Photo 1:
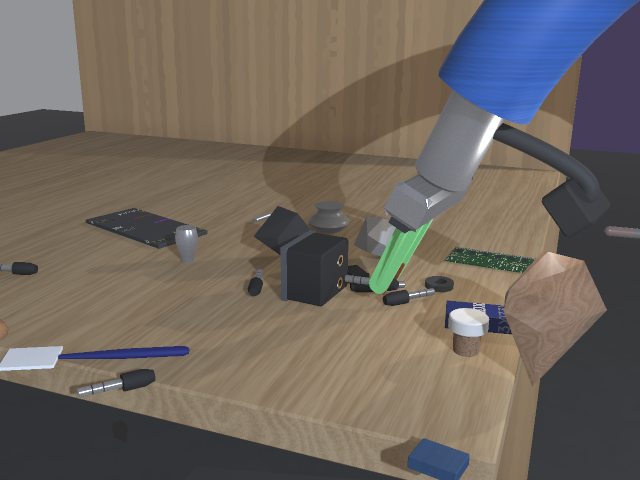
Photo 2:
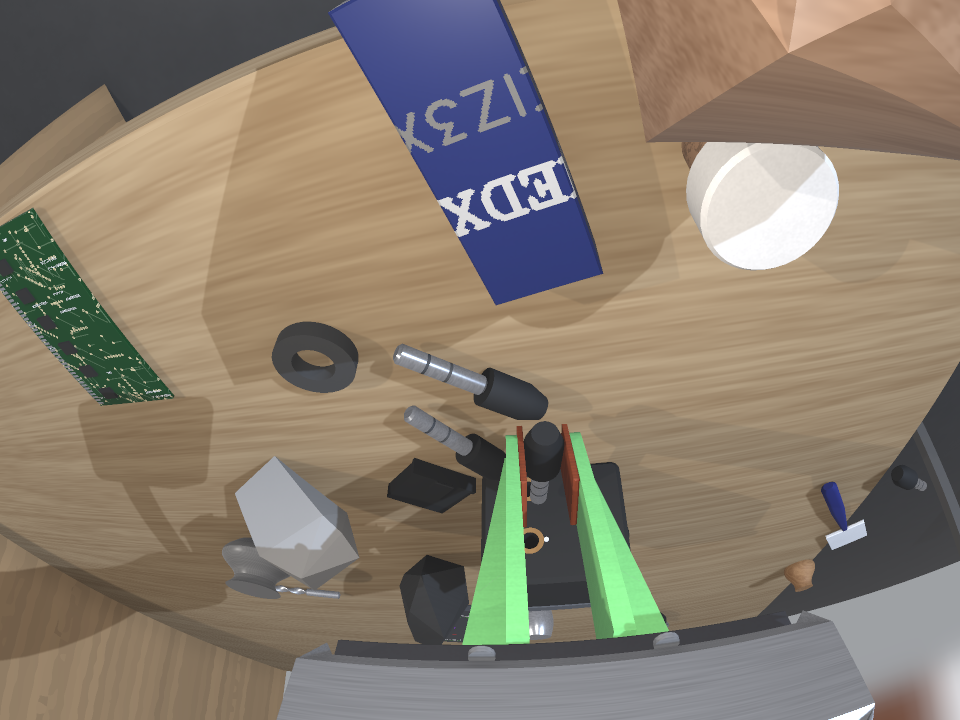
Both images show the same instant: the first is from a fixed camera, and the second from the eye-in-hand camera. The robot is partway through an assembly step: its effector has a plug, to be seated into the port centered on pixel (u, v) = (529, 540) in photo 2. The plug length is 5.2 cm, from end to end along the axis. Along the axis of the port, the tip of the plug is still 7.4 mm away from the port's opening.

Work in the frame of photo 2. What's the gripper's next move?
Tilt the plug's back end 4° to the left and 6° away from the viewer, pivoting on its tip. Shift the plug 0.0053 m to the left and 0.0143 m toward the viewer. Then push it straight in.
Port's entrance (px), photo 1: [340, 260]
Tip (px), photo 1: [345, 278]
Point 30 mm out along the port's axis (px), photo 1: [370, 266]
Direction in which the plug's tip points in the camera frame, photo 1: [-0.85, -0.09, 0.52]
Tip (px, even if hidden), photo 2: [538, 497]
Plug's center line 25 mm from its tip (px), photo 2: [541, 470]
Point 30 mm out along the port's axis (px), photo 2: [524, 507]
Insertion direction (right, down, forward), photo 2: [0.14, 0.66, 0.74]
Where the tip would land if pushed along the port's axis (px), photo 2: [539, 505]
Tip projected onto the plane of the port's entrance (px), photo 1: [338, 276]
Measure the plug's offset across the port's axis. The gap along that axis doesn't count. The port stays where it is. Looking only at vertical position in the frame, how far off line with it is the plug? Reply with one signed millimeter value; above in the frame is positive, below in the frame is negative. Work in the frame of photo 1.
-15.2 mm
